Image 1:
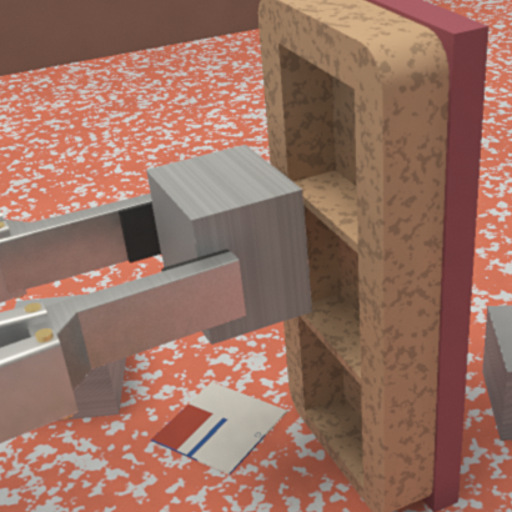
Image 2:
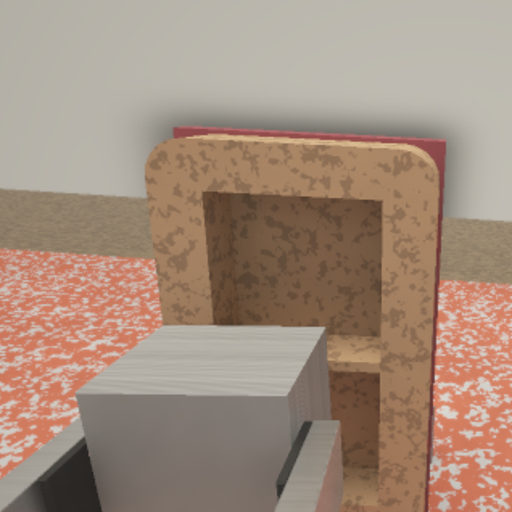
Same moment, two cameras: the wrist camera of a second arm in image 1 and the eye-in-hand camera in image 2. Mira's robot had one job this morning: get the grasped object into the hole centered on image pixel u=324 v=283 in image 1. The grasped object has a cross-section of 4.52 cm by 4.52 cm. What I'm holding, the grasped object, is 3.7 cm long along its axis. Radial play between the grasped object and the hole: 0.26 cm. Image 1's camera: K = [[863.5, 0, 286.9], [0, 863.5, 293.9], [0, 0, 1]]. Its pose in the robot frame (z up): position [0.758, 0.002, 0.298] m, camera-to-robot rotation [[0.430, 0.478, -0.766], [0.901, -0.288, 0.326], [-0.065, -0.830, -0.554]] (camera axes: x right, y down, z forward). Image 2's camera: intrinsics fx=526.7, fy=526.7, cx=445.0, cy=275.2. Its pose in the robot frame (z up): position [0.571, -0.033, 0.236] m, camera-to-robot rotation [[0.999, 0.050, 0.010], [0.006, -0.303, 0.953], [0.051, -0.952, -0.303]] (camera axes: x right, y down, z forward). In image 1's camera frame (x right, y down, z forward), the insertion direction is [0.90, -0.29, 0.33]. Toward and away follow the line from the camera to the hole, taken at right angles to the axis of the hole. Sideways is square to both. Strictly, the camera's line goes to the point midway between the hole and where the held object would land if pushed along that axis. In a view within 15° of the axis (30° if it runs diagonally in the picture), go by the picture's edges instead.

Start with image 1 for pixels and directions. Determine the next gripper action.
Roll the grasped object 2° clockwise, as seen from its back end. Shift the grasped object 24 mm down in the image and 3 mm away from the camera. Then push it straight in.
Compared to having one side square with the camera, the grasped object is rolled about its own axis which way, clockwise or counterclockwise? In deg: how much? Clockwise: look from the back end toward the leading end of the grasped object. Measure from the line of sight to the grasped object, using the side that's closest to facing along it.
clockwise, 29°
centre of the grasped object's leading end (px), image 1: (278, 226)
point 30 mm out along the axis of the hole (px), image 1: (246, 308)
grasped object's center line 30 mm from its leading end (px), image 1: (197, 250)
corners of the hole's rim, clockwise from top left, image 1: (288, 191), (358, 253), (361, 378), (297, 307)
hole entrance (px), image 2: (301, 438)
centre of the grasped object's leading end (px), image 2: (252, 397)
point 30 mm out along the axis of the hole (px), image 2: (271, 505)
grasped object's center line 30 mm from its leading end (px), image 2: (207, 463)
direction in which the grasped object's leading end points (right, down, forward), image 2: [0.01, -0.30, 0.95]
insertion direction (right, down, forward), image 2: [0.01, -0.30, 0.95]
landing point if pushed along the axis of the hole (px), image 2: (265, 378)
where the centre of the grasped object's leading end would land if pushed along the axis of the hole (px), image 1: (307, 217)
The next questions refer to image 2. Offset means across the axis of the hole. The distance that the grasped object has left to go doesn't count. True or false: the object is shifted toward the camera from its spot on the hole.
True
